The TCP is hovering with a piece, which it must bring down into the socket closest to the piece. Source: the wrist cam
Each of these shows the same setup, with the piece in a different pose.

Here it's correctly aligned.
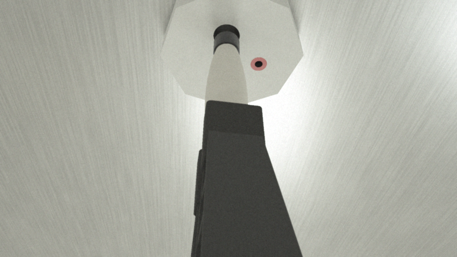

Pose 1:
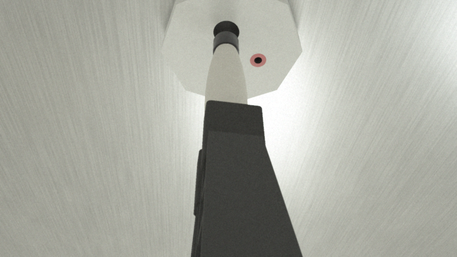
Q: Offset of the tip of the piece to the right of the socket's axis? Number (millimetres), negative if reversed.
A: 0

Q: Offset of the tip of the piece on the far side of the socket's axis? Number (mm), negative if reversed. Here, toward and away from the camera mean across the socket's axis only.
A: 0

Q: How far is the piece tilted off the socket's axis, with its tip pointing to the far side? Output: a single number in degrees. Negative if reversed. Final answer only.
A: 0
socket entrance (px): (226, 32)

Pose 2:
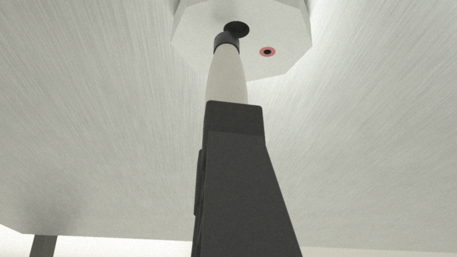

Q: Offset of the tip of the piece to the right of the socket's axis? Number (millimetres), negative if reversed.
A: -5

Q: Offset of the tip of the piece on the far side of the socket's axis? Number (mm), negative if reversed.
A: -1

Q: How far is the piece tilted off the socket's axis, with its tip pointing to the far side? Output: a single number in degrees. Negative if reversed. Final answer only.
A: 18
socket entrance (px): (236, 30)
